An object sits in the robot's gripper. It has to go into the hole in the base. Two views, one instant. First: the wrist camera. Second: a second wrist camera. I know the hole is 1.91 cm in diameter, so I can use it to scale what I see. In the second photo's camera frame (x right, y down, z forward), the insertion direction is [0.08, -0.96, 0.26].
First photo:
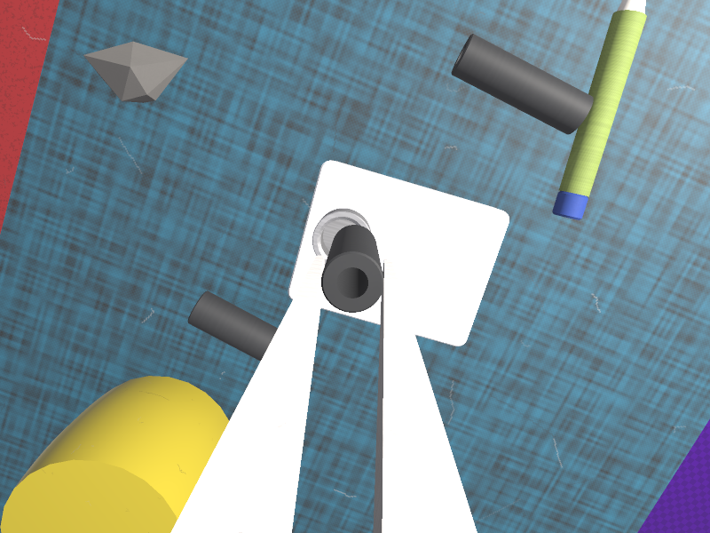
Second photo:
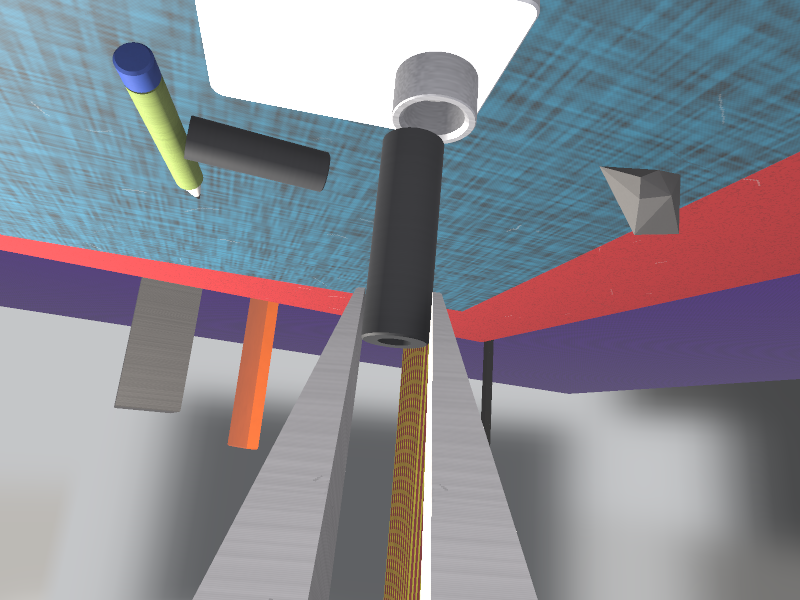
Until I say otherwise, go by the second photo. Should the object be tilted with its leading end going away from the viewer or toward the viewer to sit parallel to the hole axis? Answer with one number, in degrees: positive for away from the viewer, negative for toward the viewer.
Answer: 0

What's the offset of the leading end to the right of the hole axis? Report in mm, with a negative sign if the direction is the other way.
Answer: -6

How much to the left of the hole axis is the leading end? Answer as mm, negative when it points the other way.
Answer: 6
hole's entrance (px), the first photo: (341, 241)
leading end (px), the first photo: (354, 246)
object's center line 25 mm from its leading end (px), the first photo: (353, 258)
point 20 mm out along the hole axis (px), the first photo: (339, 249)
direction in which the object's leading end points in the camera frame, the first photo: [0.01, -0.21, 0.98]
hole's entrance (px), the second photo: (433, 121)
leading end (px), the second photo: (413, 144)
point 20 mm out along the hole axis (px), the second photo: (429, 180)
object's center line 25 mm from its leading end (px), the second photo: (406, 220)
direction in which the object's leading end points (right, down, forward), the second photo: [0.09, -0.96, 0.26]
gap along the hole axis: 9 mm
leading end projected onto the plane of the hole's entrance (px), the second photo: (415, 119)
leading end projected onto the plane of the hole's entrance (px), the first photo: (354, 243)
